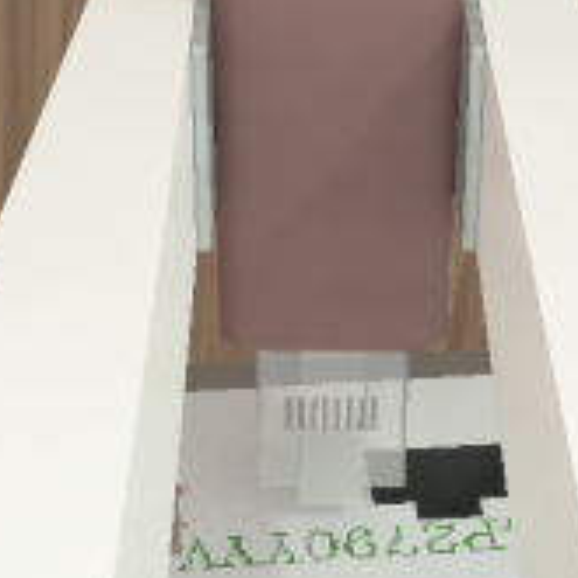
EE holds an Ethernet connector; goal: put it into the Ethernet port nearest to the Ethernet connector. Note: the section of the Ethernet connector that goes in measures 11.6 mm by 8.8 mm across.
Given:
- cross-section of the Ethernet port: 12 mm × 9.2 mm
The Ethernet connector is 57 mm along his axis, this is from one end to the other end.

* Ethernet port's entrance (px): (440, 473)
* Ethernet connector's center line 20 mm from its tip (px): (333, 256)
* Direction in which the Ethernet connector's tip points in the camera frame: [0.00, 0.88, 0.47]
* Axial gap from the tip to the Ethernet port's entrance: 2.0 mm
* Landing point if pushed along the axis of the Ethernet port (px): (331, 481)

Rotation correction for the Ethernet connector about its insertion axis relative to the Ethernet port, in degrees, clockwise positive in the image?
-5.4

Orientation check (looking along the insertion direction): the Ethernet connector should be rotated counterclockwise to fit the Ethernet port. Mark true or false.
True

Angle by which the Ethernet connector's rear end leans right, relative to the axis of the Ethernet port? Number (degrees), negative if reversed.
0.3

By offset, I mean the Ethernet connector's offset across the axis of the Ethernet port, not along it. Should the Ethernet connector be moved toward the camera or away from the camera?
away from the camera
